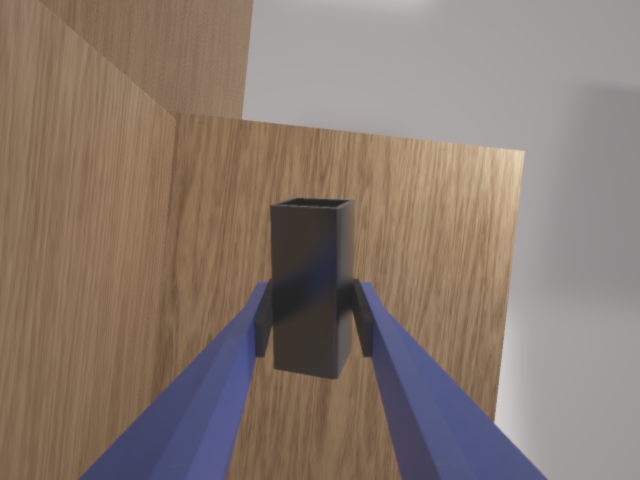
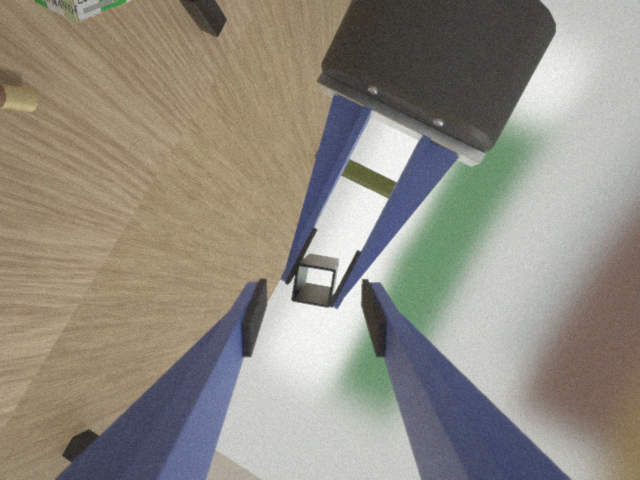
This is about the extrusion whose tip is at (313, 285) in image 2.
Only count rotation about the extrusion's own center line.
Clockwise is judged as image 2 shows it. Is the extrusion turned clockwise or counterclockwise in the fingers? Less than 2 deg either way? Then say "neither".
counterclockwise
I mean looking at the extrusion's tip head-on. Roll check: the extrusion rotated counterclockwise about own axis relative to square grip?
yes
